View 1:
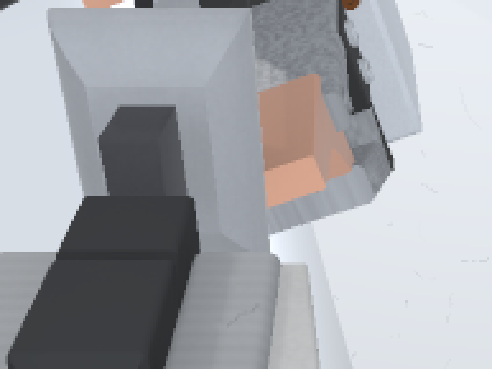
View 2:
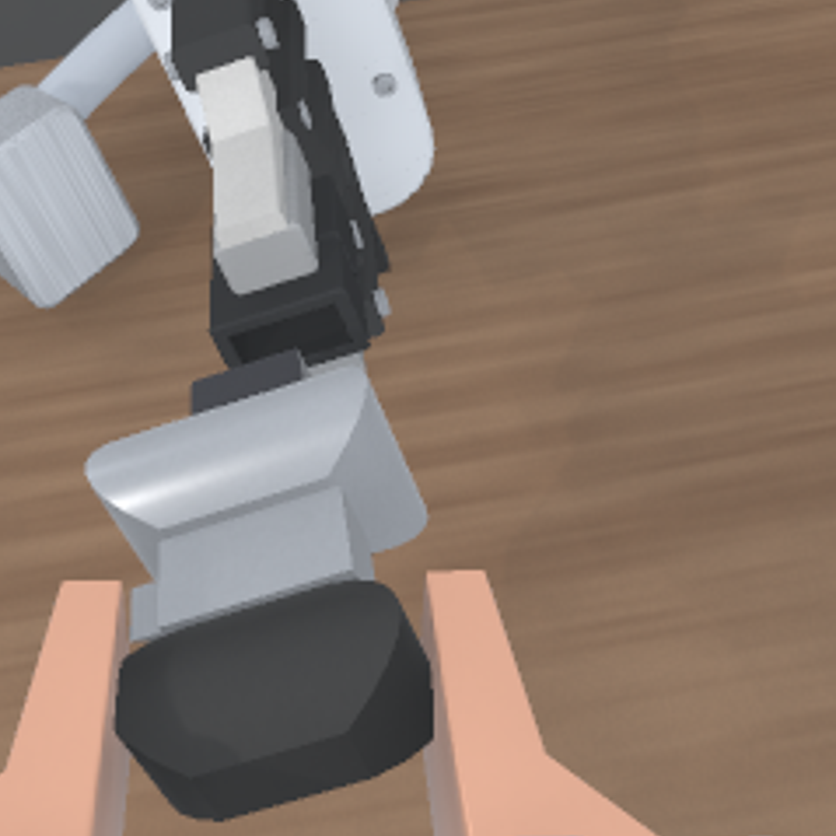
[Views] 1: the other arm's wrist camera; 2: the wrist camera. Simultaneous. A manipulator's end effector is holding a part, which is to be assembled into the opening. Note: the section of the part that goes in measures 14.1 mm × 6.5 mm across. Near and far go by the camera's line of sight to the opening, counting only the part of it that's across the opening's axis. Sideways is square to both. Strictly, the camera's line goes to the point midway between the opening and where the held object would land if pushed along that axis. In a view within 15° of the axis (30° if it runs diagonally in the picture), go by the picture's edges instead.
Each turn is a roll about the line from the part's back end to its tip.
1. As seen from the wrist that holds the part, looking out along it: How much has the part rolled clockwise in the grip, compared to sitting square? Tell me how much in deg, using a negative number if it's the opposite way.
-19

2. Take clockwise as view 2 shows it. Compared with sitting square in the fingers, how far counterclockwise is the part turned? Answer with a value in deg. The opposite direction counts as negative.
19
